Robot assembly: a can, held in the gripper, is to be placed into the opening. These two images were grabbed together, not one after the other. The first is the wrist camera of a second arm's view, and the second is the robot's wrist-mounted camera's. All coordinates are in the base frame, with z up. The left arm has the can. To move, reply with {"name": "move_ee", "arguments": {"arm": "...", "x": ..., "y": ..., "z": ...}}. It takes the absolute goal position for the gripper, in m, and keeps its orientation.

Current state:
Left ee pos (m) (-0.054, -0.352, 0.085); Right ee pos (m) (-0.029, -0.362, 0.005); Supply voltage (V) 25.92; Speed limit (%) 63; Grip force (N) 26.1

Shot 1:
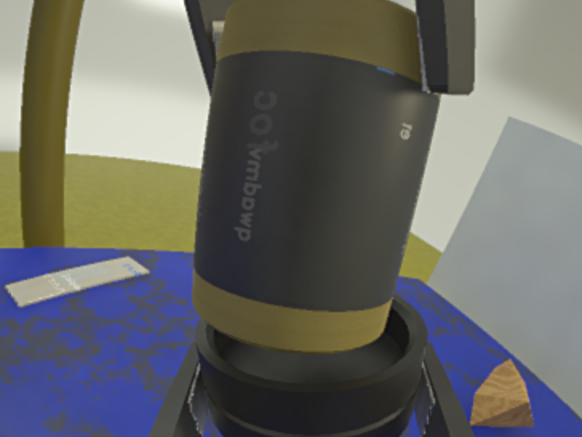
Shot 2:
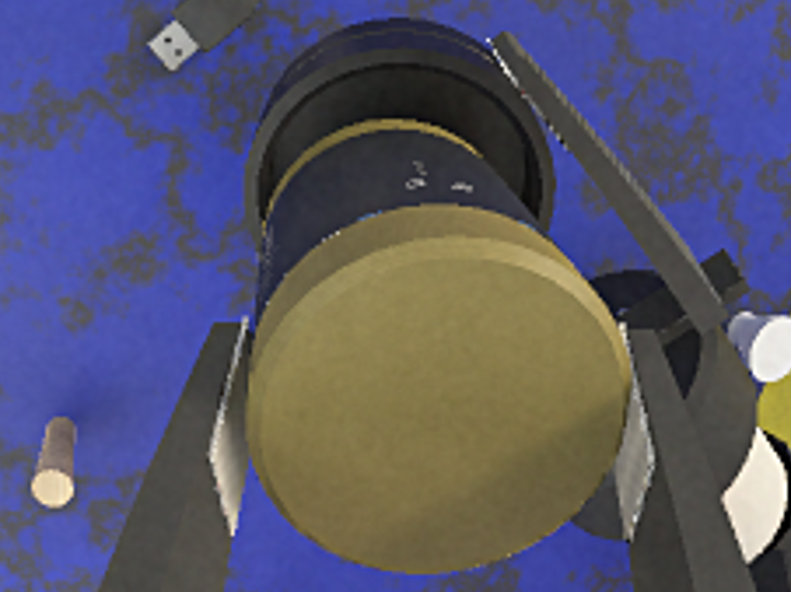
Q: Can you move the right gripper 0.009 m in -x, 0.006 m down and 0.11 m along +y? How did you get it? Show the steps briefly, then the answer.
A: Now at (-0.029, -0.362, 0.005)
Move by (-0.009, 0.110, -0.006)
x: -0.029 - 0.009 = -0.038
y: -0.362 + 0.110 = -0.252
z: 0.005 - 0.006 = -0.001
So: {"name": "move_ee", "arguments": {"arm": "right", "x": -0.038, "y": -0.252, "z": -0.001}}
